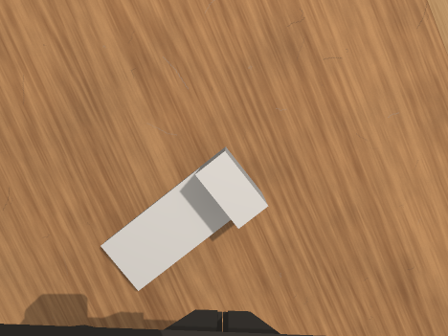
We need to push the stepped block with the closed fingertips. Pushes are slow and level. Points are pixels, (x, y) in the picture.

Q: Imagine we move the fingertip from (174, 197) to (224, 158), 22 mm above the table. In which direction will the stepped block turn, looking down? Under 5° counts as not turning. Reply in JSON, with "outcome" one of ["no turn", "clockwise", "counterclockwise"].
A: {"outcome": "clockwise"}
